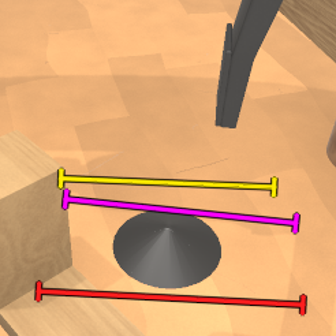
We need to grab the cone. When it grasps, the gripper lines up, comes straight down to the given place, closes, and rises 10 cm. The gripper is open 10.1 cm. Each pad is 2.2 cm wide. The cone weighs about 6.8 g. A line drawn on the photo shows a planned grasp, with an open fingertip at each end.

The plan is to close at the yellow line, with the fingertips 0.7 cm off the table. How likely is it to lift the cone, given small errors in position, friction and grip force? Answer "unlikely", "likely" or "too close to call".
unlikely
